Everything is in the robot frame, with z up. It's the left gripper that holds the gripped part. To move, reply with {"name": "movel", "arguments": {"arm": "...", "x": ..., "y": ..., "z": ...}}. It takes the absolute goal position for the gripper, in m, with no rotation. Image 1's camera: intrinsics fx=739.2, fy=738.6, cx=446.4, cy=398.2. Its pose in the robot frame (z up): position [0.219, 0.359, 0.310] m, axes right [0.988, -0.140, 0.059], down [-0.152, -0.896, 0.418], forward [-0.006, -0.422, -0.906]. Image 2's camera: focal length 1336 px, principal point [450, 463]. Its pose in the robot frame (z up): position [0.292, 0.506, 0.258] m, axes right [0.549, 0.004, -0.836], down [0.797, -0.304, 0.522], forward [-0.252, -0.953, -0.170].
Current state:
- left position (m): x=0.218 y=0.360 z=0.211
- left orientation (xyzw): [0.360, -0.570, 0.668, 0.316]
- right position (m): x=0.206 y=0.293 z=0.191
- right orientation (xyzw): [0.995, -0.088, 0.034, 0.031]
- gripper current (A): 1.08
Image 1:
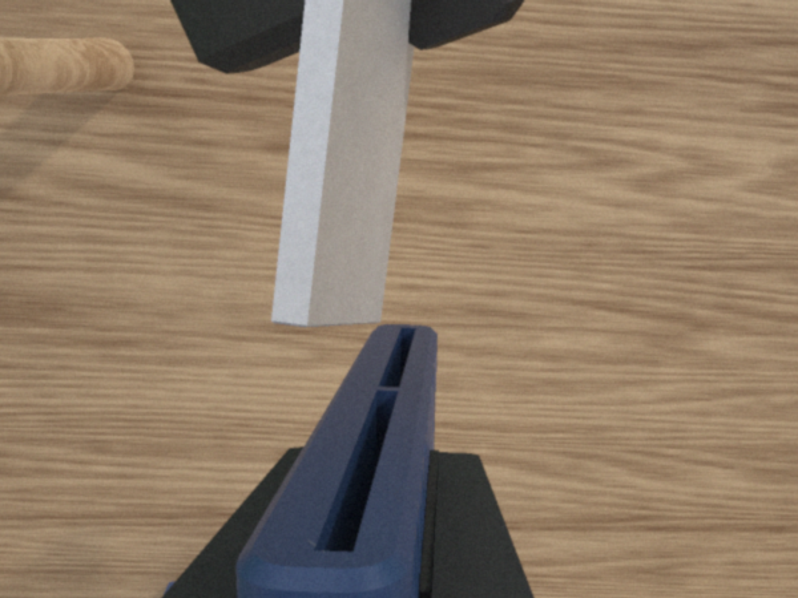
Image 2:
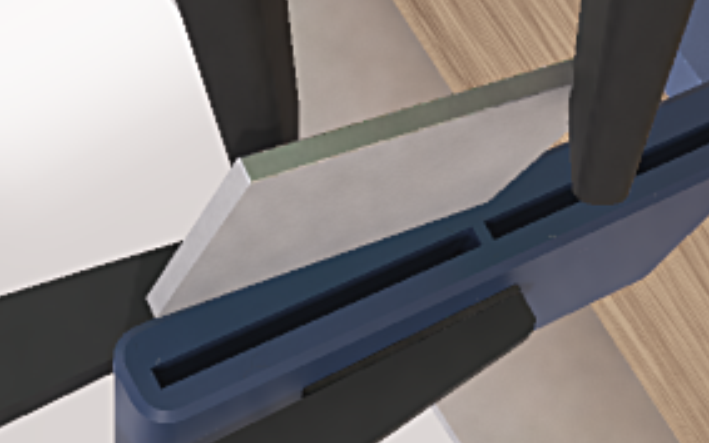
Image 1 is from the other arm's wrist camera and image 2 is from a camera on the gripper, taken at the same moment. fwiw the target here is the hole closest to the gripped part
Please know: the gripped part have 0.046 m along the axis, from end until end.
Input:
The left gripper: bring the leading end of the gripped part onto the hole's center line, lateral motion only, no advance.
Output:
{"name": "movel", "arguments": {"arm": "left", "x": 0.221, "y": 0.359, "z": 0.211}}

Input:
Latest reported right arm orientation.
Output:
[0.995, -0.088, 0.034, 0.031]
